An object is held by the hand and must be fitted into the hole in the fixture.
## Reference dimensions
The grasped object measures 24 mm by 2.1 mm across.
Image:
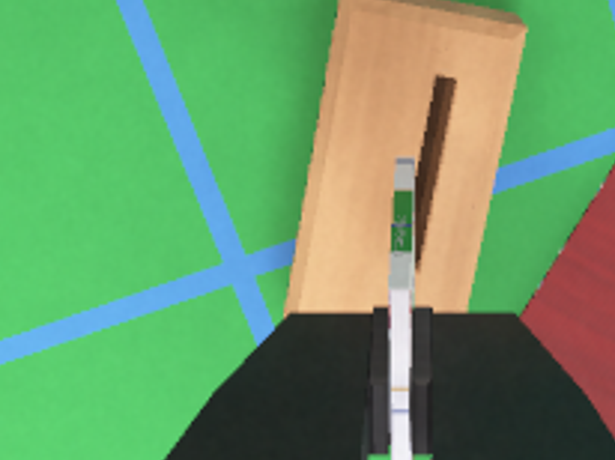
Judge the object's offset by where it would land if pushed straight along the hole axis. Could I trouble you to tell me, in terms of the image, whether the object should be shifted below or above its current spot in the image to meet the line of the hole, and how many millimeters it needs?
Above, 6.4 mm
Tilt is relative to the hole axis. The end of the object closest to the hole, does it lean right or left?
It leans right.
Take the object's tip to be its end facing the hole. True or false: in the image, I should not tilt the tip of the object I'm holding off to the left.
False
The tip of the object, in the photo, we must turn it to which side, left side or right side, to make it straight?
left
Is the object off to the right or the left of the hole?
It's off to the left.
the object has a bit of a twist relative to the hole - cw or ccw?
ccw
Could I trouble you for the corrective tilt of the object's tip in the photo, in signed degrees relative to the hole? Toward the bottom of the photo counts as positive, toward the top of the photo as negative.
+10°
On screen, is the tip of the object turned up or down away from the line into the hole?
up
